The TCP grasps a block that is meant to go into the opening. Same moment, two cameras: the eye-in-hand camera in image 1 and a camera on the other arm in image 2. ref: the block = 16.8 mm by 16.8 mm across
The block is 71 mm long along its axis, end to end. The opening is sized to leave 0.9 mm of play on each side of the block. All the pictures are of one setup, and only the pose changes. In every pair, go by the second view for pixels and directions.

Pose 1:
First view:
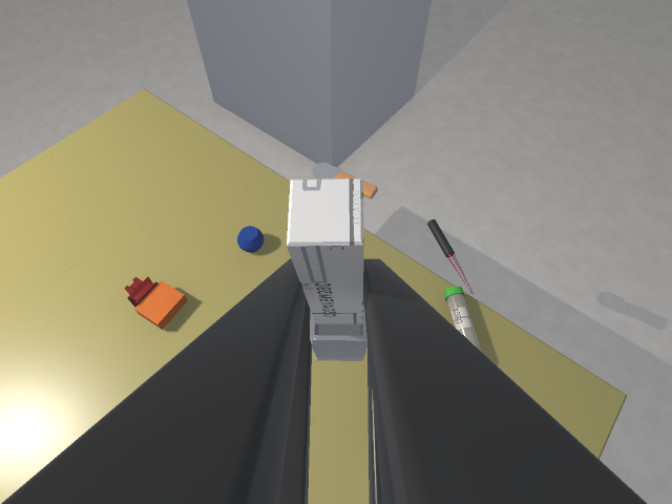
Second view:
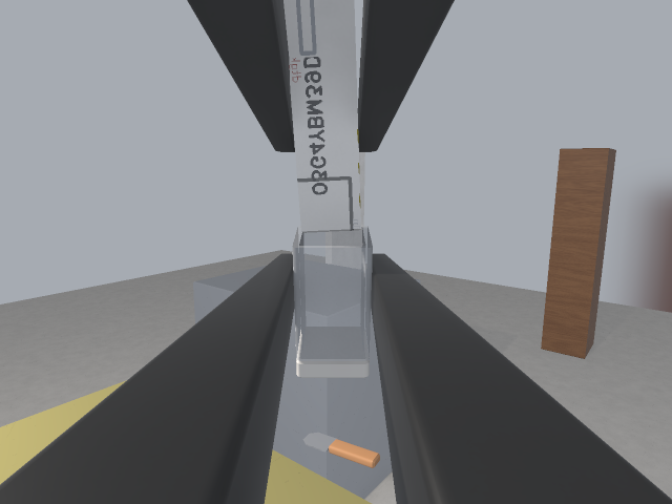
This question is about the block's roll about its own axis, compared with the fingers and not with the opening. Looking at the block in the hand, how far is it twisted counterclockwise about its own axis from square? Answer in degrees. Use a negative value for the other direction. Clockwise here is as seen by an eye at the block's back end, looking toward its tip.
0
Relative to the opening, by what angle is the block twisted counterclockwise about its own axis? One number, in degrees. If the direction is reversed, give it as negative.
0
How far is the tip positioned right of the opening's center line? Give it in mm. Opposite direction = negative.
0
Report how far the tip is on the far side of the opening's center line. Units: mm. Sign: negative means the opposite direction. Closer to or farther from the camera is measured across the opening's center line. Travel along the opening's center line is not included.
2
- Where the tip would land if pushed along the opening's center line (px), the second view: (331, 233)
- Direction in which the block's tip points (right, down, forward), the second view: [0.05, 0.94, 0.35]

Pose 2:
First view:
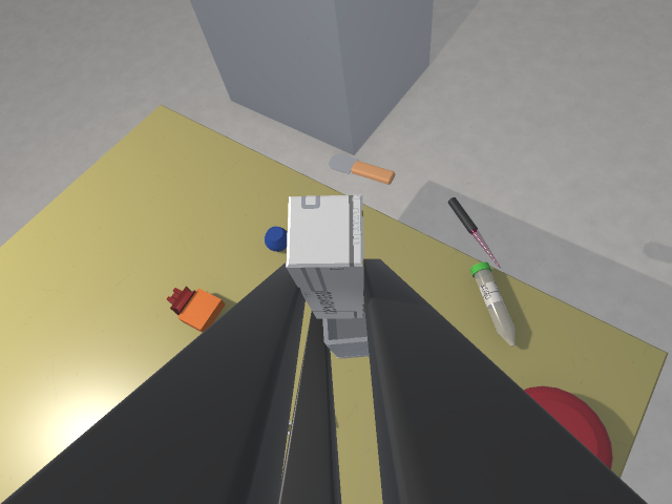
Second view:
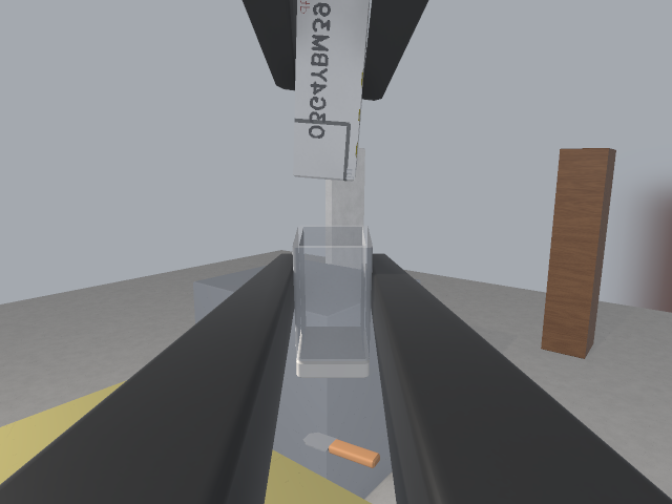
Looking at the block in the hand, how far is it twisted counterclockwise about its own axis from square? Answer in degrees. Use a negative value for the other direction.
0
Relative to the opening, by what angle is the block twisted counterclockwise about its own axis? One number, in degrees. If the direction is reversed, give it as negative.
-4
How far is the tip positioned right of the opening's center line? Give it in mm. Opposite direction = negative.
-2
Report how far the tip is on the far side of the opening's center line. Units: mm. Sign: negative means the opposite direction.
3
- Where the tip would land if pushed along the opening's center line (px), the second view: (327, 232)
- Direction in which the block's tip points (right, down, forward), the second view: [-0.06, 0.92, 0.40]

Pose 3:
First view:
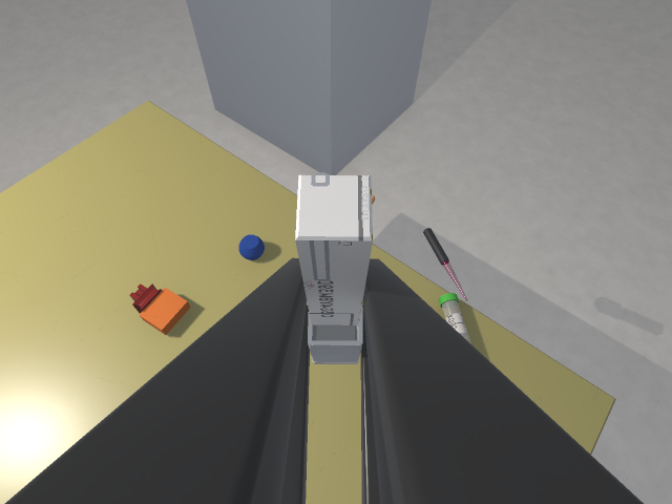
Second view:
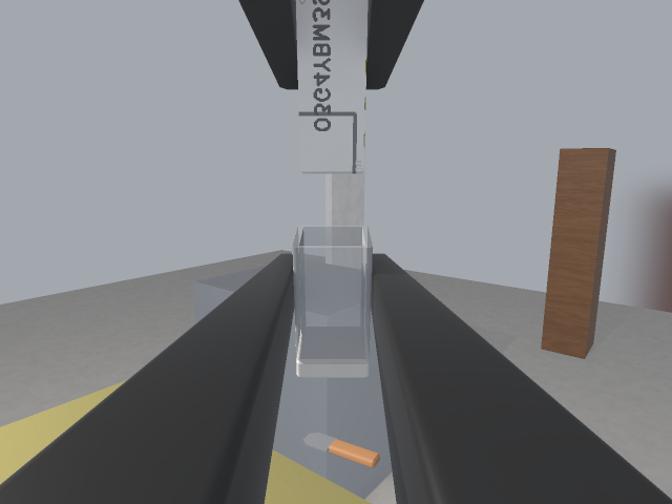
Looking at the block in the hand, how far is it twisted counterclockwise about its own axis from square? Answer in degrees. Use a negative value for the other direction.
0
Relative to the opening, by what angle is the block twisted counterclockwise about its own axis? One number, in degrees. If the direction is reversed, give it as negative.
0
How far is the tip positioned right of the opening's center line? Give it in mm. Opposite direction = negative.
0
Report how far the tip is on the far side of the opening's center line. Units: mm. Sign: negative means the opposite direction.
0
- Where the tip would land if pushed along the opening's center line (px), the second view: (332, 235)
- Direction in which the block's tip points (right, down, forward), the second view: [0.00, 0.94, 0.34]

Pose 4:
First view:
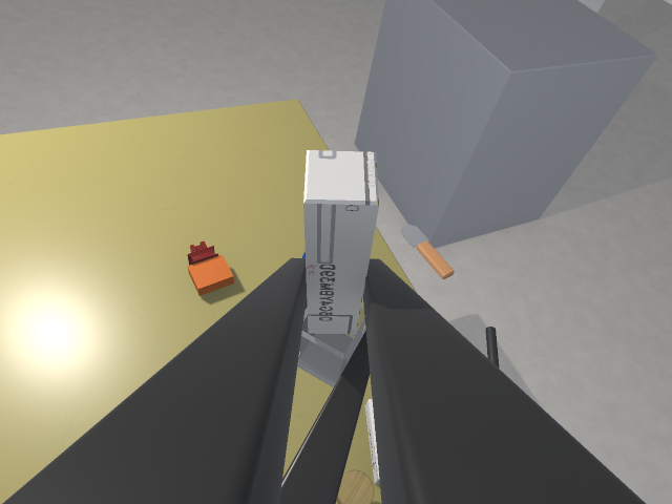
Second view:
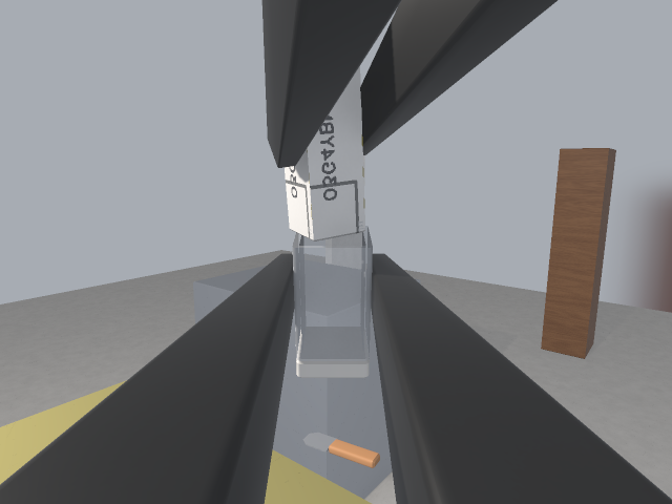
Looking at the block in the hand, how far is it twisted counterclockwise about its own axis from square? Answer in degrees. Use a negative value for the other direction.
0
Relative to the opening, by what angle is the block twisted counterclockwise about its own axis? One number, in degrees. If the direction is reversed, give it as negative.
29
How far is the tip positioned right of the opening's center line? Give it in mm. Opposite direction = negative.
-2
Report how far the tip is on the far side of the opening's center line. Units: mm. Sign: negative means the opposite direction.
2
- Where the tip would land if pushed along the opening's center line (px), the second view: (326, 234)
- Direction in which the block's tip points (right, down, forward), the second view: [0.05, 0.95, 0.30]

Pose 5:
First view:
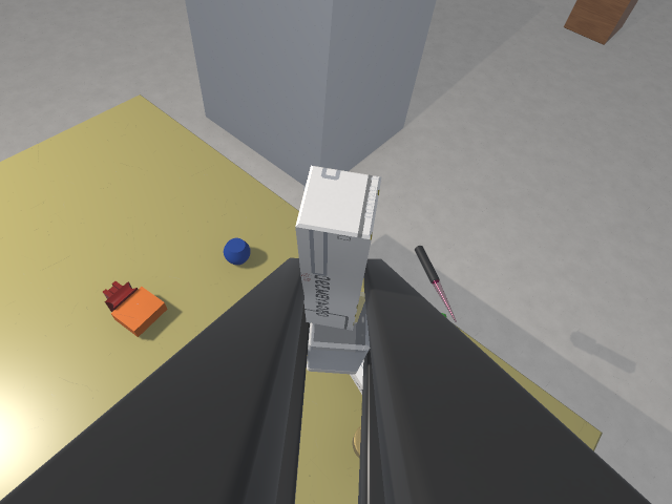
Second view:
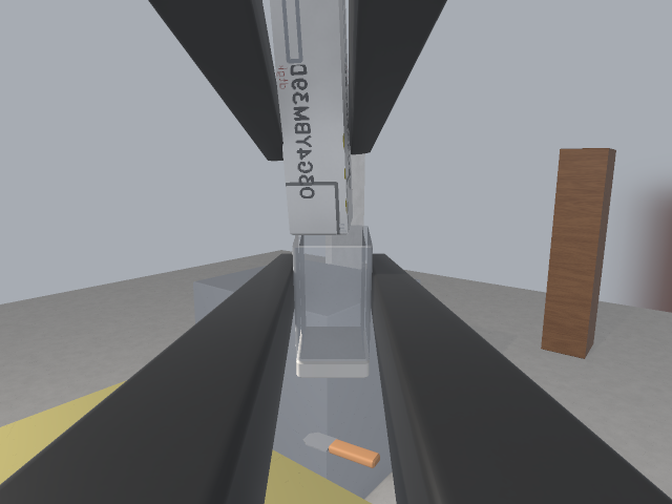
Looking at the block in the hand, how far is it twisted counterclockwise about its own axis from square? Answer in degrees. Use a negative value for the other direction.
-10
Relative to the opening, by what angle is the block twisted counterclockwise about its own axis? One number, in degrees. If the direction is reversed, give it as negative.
-7
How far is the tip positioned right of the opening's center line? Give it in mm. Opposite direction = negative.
-3
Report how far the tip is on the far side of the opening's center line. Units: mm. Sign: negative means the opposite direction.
5
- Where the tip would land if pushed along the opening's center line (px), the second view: (323, 231)
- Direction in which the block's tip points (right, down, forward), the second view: [0.05, 0.94, 0.35]
